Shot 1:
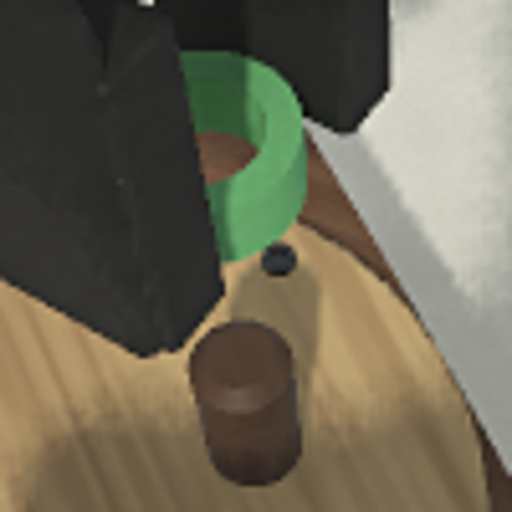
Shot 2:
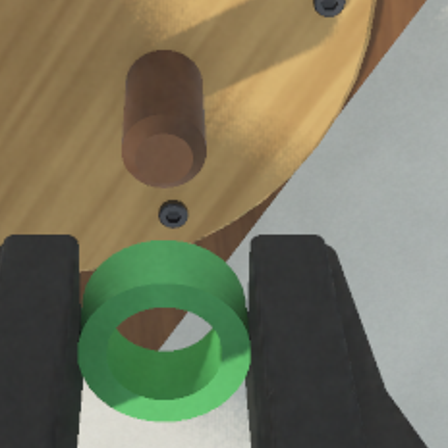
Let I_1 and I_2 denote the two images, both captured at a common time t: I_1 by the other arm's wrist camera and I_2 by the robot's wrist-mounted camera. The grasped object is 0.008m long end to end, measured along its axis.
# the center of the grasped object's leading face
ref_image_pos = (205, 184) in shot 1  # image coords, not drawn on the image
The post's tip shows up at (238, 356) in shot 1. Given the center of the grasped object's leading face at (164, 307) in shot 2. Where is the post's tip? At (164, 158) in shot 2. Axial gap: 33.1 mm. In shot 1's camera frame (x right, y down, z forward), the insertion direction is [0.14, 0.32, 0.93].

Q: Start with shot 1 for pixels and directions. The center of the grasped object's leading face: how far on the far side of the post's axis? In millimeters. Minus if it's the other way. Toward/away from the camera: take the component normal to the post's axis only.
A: 0.0
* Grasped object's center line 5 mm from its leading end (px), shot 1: (199, 152)
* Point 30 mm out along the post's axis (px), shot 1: (209, 203)
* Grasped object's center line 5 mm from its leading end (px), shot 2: (164, 335)
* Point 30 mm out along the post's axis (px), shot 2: (164, 290)
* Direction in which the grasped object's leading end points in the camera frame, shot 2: [0.00, -0.39, 0.92]
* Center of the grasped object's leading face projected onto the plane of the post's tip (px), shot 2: (164, 158)
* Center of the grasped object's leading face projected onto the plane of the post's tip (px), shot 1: (238, 356)
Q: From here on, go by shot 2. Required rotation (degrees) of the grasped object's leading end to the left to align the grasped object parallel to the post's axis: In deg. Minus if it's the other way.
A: 0
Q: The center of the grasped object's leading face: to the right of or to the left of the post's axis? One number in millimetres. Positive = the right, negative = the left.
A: 0.0
